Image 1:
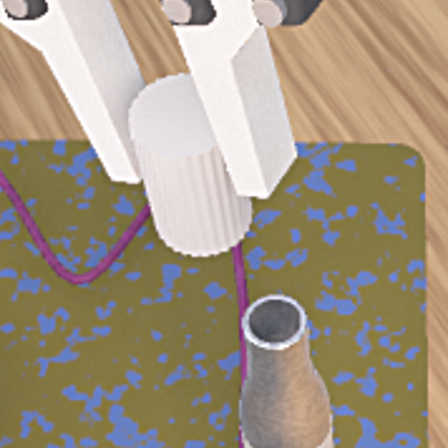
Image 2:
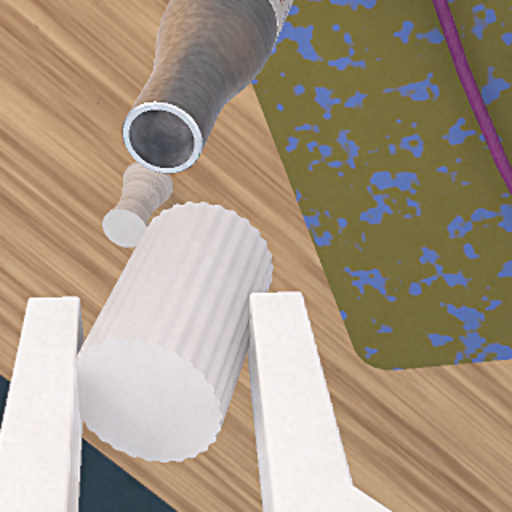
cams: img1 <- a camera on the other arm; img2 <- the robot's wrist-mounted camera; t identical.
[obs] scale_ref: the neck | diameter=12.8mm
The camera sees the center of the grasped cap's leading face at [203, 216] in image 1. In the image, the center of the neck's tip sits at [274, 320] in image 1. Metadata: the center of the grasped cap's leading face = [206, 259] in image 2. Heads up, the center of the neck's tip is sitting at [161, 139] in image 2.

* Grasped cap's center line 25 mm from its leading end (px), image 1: [185, 126]
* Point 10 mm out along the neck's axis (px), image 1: [271, 292]
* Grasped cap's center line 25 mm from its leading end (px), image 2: [151, 384]
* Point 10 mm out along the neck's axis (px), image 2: [142, 174]
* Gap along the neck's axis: 25 mm
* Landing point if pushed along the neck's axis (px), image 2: [246, 158]
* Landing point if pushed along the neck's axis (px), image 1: [218, 294]
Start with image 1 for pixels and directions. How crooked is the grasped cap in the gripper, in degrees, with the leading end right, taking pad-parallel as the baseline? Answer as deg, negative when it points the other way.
-17.1
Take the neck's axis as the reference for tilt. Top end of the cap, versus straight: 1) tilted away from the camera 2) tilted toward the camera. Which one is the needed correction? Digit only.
1
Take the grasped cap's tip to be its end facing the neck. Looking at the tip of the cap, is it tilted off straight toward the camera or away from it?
Away
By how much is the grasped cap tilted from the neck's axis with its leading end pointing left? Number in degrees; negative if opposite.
-0.8
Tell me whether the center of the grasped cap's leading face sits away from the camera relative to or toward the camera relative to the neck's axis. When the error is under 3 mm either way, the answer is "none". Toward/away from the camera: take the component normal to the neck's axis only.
Away
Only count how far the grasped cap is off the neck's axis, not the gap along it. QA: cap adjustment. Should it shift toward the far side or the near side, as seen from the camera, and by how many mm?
Near side, 8 mm
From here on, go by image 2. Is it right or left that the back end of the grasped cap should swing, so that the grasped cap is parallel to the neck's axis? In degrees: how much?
Right, 1.5 degrees
